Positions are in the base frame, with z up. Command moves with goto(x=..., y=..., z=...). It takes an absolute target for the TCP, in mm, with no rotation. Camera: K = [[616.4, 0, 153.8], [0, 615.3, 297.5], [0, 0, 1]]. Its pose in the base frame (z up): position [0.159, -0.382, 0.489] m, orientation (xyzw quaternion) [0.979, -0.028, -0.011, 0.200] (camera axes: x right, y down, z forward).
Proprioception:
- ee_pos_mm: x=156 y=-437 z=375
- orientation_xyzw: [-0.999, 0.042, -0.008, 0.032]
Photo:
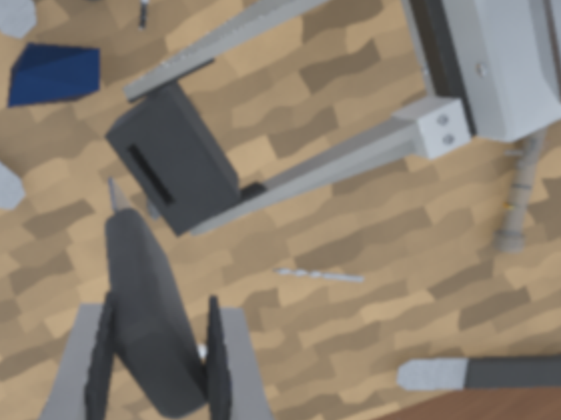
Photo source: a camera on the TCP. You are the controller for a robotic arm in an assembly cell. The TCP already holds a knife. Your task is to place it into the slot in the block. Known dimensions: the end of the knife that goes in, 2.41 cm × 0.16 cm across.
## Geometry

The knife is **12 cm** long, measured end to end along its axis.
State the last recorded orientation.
[-0.999, 0.042, -0.008, 0.032]
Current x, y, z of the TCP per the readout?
x=156 y=-437 z=375
